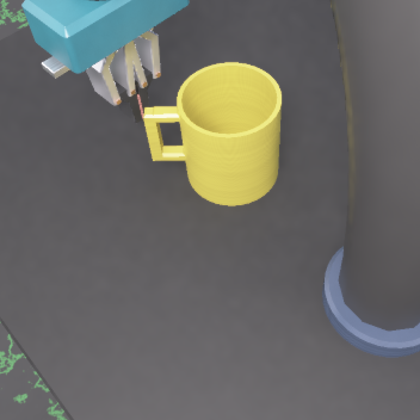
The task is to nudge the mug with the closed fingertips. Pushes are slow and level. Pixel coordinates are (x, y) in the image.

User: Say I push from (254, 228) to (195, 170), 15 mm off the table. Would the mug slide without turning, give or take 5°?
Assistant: No.
